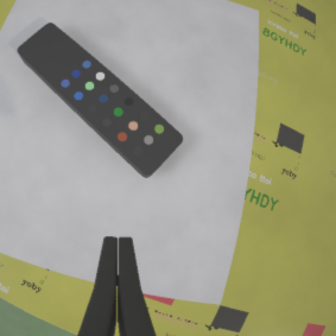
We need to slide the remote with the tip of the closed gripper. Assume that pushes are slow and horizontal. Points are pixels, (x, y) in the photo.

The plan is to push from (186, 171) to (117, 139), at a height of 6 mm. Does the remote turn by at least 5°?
Yes
